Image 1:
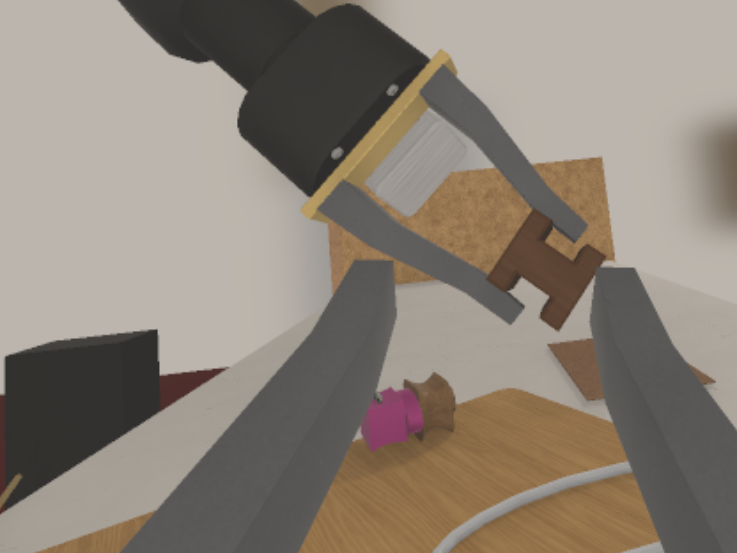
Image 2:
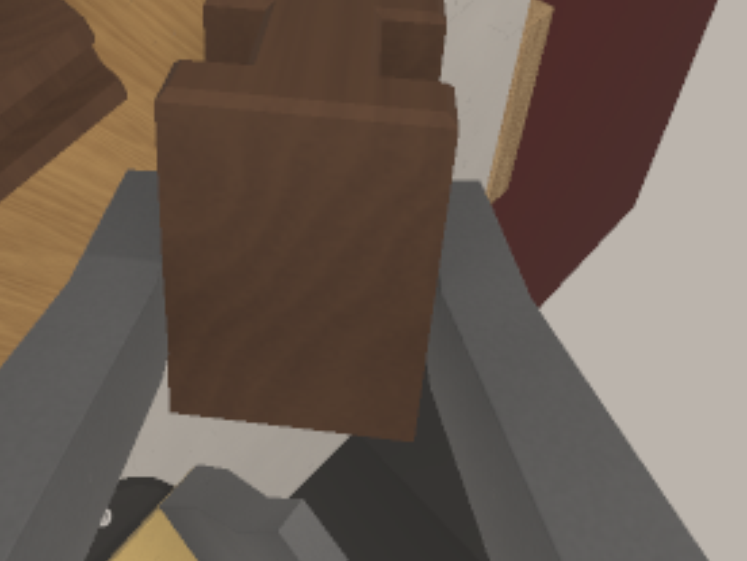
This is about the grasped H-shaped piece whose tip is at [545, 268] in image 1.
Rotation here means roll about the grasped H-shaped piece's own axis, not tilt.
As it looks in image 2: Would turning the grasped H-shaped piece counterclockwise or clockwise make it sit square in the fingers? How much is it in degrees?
Counterclockwise, 5 degrees
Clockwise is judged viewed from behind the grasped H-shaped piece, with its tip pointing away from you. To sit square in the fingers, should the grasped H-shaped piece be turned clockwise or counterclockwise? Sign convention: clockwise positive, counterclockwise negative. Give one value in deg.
-5
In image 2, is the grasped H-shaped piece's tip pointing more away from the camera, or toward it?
Away
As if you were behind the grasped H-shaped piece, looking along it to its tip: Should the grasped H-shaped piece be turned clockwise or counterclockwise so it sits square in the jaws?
Counterclockwise
